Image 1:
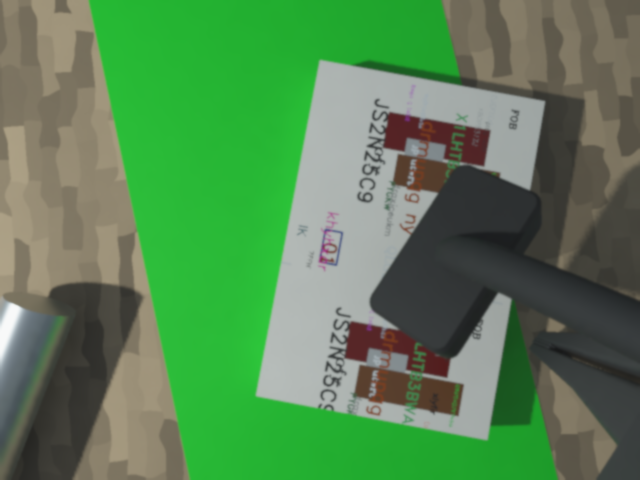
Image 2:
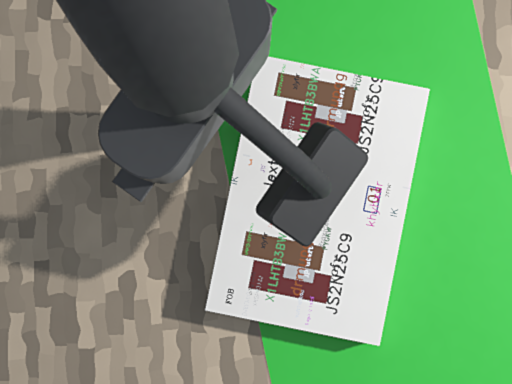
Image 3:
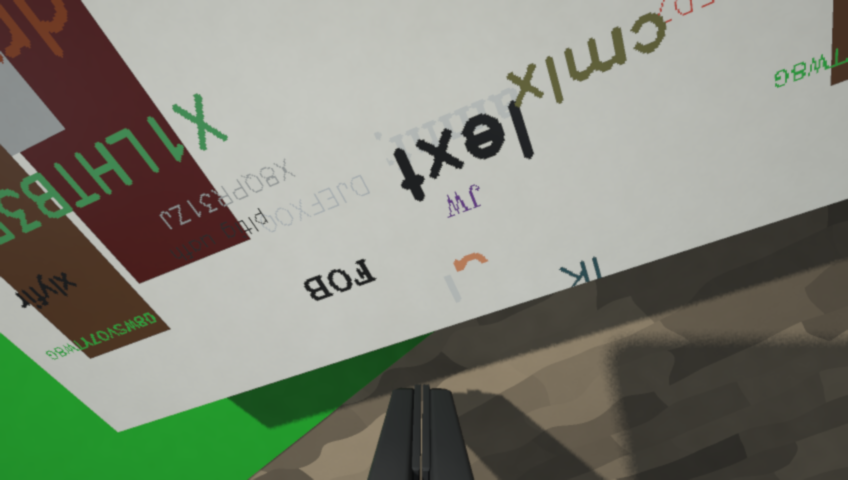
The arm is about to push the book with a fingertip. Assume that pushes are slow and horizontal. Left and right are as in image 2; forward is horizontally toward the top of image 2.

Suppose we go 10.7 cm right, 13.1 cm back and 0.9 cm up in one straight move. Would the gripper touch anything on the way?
Yes
